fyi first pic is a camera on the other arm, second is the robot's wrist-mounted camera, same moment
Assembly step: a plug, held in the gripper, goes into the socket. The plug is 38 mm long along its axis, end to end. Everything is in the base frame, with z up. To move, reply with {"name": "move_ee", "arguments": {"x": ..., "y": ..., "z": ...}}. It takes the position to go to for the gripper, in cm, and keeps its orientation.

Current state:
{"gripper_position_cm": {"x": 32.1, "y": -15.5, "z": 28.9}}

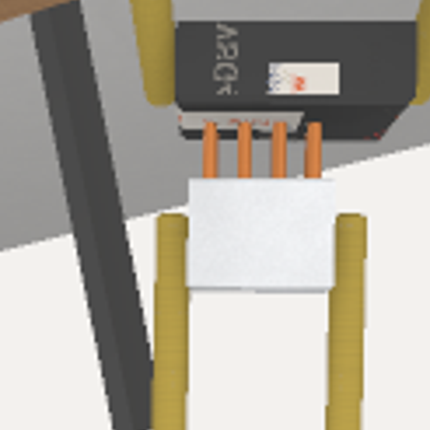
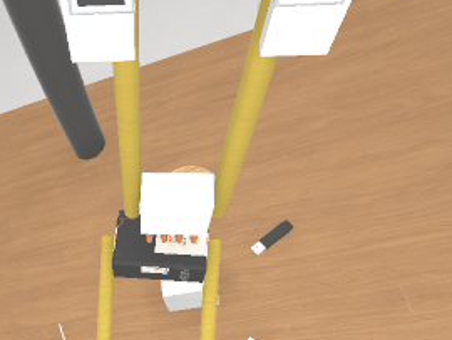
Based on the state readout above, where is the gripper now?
{"x": 32.1, "y": -15.5, "z": 28.9}
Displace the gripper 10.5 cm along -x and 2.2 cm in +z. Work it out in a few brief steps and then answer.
Now at {"x": 32.1, "y": -15.5, "z": 28.9}
Move by {"x": -10.5, "y": 0.0, "z": 2.2}
x: 32.1 - 10.5 = 21.6
y: -15.5 + 0.0 = -15.5
z: 28.9 + 2.2 = 31.1
So: {"name": "move_ee", "arguments": {"x": 21.6, "y": -15.5, "z": 31.1}}
